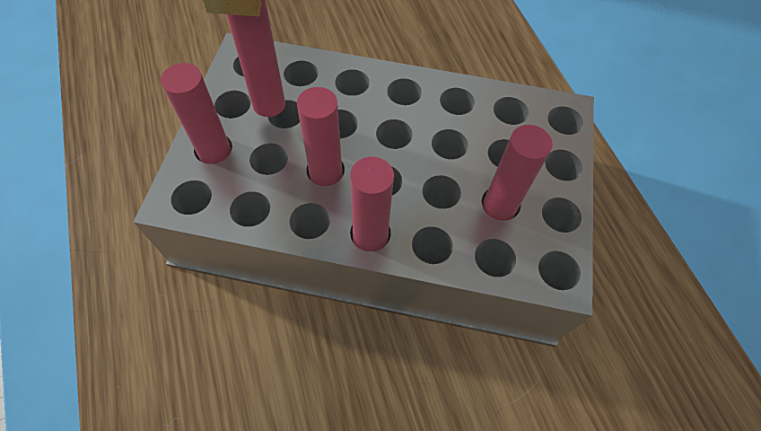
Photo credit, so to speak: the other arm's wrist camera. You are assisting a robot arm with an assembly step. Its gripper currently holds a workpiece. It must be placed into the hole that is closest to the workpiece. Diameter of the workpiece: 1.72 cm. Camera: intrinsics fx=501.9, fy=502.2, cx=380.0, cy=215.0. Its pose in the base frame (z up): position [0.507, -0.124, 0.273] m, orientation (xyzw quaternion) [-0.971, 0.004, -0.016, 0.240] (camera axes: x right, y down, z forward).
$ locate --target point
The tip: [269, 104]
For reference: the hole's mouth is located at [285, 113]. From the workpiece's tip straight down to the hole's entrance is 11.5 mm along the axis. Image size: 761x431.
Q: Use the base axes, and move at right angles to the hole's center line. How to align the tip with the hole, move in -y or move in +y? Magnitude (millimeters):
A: 3.0 mm +y
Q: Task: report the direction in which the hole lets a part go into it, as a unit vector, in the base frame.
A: [0.00, 0.00, -1.00]
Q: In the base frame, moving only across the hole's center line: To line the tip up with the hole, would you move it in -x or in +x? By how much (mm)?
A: 6.9 mm +x
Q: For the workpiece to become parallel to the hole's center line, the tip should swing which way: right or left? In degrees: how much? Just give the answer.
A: 1 degree right
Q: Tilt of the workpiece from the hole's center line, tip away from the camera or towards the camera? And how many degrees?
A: 1 degree towards
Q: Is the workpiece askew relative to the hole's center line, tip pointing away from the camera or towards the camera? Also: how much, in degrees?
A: 1 degree towards
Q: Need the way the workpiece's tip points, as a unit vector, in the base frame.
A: [0.00, -0.02, -1.00]
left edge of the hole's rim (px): [267, 117]
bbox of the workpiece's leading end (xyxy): [252, 91, 285, 116]
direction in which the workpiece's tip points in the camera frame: [-0.03, 0.48, 0.87]
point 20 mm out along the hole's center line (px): [280, 88]
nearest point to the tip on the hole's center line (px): [282, 99]
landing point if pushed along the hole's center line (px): [272, 118]
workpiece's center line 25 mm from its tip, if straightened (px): [260, 69]
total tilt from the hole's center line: 1 degree
